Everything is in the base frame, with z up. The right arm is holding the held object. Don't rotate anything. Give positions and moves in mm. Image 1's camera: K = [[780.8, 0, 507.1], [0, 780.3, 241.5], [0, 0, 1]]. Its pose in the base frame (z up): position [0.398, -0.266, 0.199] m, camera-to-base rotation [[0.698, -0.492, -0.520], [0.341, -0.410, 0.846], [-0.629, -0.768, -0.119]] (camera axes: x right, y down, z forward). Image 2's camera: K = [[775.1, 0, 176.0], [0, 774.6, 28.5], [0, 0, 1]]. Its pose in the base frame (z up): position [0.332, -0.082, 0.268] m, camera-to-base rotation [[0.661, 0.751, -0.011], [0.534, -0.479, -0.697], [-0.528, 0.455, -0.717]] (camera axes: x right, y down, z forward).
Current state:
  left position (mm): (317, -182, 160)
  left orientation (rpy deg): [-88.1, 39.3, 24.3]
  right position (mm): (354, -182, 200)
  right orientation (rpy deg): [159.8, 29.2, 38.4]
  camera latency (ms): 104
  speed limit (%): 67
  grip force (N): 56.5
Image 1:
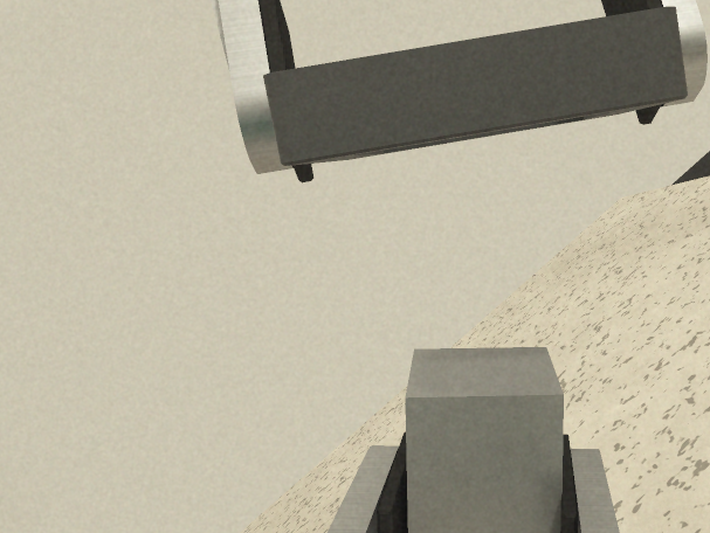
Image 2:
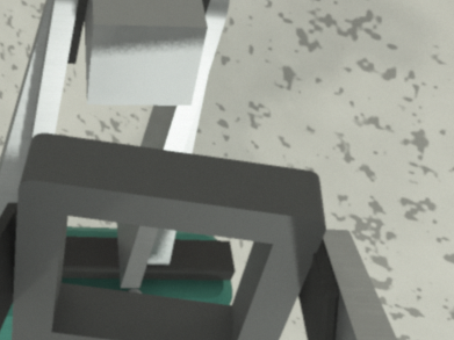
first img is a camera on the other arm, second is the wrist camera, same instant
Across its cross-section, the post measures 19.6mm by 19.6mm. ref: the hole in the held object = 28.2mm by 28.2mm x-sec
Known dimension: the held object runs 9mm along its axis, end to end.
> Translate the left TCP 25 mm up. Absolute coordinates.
(317, -182, 185)

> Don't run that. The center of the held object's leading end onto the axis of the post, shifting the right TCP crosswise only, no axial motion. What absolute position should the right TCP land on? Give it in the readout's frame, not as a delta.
(351, -177, 200)
